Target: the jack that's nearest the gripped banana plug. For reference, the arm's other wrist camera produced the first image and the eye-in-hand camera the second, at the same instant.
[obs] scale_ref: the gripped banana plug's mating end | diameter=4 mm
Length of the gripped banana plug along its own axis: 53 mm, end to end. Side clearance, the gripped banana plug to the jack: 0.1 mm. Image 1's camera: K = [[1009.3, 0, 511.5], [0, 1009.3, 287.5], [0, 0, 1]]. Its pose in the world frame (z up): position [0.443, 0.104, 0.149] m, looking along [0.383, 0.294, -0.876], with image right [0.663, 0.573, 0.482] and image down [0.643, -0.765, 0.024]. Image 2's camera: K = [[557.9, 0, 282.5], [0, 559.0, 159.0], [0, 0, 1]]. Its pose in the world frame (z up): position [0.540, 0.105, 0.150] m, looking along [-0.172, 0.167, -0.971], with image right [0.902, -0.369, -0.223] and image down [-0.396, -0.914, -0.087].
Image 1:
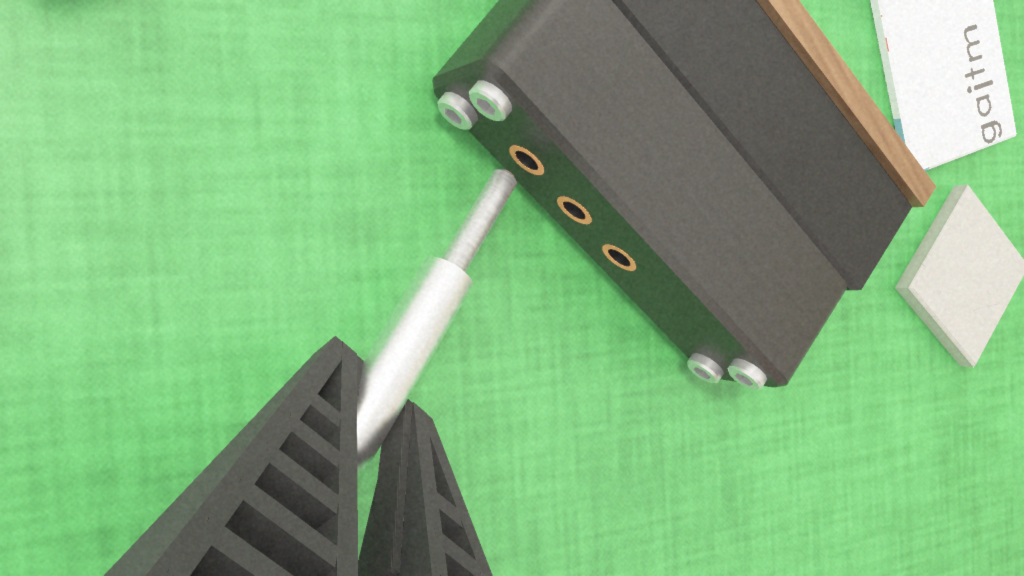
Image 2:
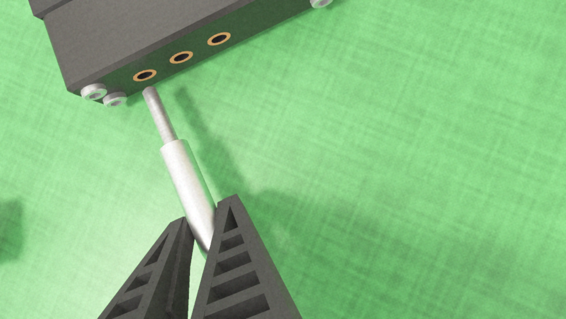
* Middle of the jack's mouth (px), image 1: (526, 160)
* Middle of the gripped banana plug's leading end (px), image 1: (506, 174)
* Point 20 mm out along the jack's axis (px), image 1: (447, 261)
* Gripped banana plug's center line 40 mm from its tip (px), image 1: (371, 404)
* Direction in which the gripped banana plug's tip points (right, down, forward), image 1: [0.46, -0.82, 0.35]
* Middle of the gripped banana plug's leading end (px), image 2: (148, 89)
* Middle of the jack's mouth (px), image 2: (144, 75)
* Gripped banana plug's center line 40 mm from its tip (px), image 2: (206, 223)
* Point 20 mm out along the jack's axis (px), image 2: (170, 144)
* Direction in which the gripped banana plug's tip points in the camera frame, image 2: [-0.42, -0.86, 0.28]
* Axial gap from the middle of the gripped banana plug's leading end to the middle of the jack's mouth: 4 mm
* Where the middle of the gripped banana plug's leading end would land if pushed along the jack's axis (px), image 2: (144, 77)
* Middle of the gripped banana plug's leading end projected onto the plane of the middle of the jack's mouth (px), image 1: (520, 157)
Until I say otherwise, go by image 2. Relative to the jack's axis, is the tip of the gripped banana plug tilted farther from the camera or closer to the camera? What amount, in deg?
Farther, 7.5°
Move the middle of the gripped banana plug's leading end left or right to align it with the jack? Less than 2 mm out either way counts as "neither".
neither
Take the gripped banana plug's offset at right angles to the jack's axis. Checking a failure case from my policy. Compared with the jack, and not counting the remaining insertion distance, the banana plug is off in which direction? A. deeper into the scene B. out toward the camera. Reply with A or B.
A
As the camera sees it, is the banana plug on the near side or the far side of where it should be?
the far side
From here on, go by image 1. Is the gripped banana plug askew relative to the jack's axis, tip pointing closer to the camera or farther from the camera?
Farther
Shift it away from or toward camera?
Toward
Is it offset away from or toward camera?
Away
